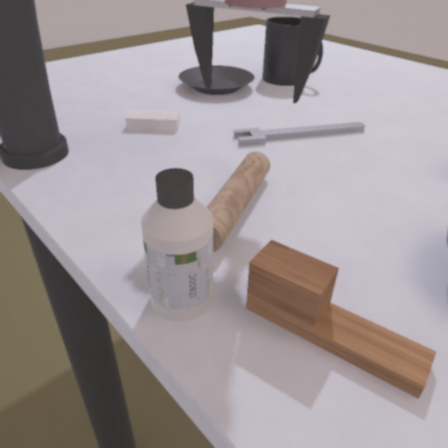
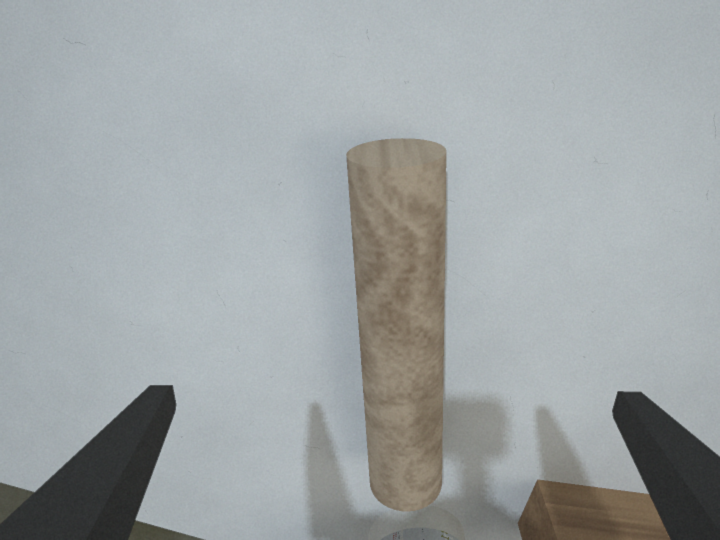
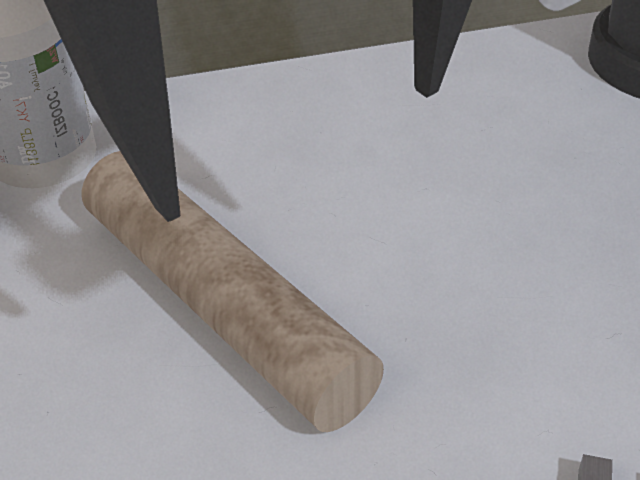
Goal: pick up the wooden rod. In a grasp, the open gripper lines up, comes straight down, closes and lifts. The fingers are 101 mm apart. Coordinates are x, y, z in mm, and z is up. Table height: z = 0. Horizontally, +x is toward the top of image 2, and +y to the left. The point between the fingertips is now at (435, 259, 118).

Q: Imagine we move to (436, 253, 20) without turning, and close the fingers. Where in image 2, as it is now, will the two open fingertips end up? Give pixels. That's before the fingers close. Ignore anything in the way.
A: (266, 221) and (532, 224)

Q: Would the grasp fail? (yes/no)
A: no

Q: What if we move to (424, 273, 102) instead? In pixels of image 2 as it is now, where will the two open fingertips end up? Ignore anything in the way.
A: (145, 385) and (528, 390)

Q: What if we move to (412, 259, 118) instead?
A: (189, 467) and (594, 473)
